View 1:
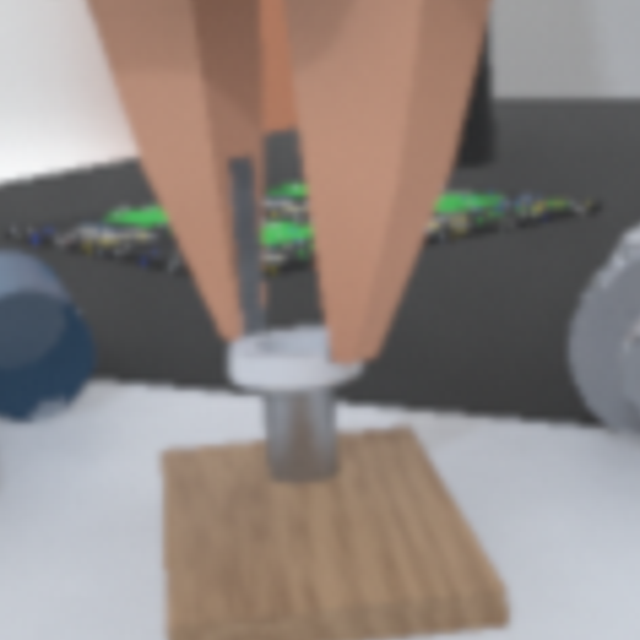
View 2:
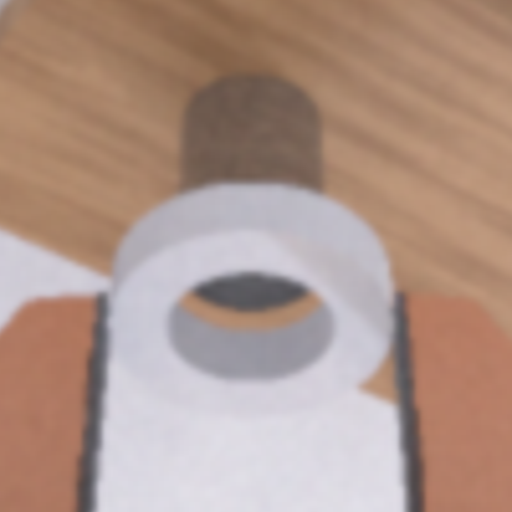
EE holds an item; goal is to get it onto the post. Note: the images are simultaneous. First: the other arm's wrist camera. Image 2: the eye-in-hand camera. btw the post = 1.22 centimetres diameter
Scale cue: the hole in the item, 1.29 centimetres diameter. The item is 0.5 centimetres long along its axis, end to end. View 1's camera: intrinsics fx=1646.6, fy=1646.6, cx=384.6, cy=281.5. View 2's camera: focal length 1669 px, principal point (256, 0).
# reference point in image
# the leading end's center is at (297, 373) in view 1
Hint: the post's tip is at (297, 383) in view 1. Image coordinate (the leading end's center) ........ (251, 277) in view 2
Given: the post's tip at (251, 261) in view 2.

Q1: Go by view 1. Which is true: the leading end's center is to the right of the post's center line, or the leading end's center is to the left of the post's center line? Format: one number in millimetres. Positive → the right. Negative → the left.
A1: 0.0
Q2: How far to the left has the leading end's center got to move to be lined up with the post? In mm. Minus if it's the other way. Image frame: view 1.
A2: 0.0
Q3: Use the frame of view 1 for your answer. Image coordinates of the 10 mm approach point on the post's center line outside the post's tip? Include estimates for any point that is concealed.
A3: (293, 324)
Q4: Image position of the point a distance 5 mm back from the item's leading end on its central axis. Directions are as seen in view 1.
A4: (294, 343)
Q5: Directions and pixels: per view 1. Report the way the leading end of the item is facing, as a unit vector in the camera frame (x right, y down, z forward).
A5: [0.06, 0.98, 0.19]
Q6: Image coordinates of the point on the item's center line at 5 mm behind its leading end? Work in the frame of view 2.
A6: (251, 327)
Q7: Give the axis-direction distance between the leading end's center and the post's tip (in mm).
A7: 1.7 mm
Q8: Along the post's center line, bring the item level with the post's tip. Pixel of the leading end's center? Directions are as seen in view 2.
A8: (251, 261)
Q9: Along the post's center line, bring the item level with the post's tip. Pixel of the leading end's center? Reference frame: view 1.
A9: (297, 383)
